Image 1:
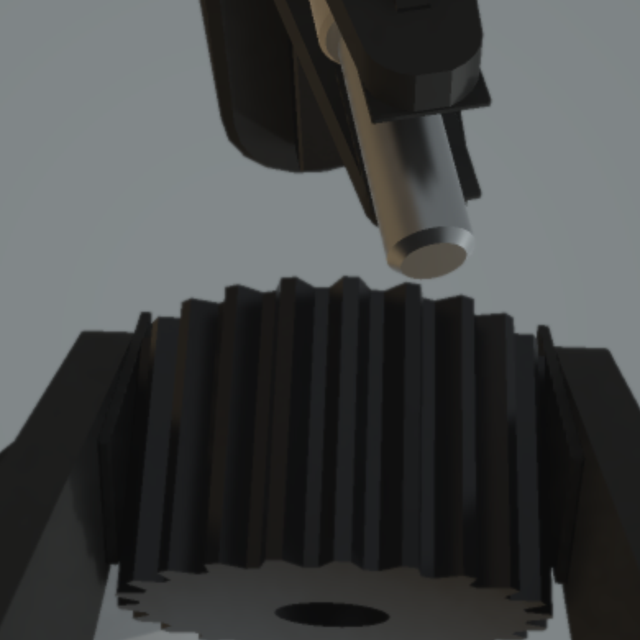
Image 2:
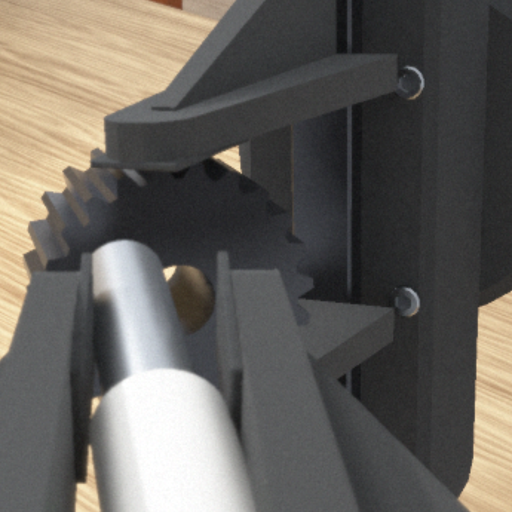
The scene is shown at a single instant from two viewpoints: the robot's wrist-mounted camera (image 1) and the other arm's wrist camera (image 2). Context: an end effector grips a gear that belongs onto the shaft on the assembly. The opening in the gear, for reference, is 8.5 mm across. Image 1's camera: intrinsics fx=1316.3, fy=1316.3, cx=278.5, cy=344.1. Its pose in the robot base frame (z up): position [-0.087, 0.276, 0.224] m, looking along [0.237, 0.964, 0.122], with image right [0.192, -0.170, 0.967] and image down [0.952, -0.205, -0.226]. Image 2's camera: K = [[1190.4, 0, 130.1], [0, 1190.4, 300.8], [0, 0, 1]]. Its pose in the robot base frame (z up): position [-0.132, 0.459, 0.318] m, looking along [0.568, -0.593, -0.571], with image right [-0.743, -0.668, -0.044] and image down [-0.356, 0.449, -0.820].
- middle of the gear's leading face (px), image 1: [340, 365]
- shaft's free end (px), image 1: [433, 261]
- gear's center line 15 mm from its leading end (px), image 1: [334, 550]
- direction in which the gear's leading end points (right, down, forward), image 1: [0.05, -0.92, 0.40]
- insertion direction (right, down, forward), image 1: [-0.16, -0.87, 0.46]
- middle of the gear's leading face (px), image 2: [179, 301]
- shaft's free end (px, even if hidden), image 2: [121, 272]
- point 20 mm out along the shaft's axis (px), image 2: [102, 192]
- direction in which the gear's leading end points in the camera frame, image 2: [0.18, 0.28, -0.94]
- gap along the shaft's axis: 13 mm
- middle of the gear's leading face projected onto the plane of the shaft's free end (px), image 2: [197, 359]
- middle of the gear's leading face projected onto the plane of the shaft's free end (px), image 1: [313, 233]

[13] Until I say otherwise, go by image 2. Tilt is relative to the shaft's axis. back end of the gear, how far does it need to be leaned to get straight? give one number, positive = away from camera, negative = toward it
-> -11°

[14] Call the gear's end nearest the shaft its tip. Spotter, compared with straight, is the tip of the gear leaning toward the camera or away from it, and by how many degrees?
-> Toward the camera, 11°

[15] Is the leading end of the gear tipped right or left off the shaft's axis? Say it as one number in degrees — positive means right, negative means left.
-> 7

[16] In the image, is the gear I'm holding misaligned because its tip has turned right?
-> Yes

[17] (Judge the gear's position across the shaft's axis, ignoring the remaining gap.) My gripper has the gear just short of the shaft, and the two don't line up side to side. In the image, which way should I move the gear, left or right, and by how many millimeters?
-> Left, 5 mm

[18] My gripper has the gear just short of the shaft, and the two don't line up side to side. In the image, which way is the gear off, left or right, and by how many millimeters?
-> Right, 5 mm

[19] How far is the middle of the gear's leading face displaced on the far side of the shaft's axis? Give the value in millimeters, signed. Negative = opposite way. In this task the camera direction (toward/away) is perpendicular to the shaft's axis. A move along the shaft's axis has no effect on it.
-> 12

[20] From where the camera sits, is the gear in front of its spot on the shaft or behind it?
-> behind

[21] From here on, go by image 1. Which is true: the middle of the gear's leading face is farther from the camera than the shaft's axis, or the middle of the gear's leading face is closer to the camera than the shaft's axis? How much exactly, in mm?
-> closer, 9 mm

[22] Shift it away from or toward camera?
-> Away

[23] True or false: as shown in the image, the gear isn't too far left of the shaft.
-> False

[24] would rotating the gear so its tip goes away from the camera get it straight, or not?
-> yes
